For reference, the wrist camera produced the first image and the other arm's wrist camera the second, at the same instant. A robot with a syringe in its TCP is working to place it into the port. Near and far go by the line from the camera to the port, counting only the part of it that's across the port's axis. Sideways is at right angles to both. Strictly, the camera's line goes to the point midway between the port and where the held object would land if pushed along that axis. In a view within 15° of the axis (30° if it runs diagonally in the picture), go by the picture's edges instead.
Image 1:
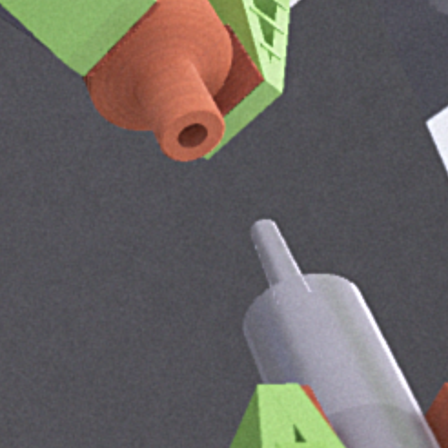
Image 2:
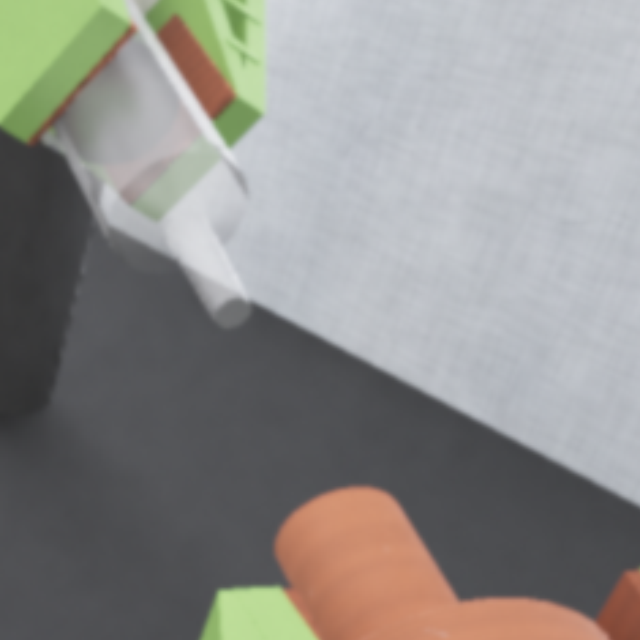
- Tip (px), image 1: [262, 228]
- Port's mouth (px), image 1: [192, 136]
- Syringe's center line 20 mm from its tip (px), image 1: [303, 320]
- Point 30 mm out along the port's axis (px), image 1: [249, 247]
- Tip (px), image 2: [232, 312]
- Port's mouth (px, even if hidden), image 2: [335, 530]
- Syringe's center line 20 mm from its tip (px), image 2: [174, 209]
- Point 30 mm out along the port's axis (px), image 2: [220, 329]
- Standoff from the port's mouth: 28.7 mm
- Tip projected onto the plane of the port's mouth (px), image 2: [346, 505]
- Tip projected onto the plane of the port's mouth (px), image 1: [206, 123]
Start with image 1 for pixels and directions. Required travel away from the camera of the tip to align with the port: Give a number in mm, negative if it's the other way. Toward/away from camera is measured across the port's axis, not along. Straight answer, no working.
1.0
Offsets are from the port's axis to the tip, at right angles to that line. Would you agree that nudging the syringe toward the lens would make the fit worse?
Yes
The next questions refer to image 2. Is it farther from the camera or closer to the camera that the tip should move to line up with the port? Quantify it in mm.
2.2 mm farther
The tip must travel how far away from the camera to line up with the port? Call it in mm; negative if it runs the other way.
2.2
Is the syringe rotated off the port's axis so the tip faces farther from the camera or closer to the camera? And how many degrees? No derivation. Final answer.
2.5° closer
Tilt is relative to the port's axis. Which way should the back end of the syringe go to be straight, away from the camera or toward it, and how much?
Toward the camera, 2.5 degrees.
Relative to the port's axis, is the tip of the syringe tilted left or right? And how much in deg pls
0.8° left
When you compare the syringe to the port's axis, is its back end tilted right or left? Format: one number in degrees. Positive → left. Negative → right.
-0.8
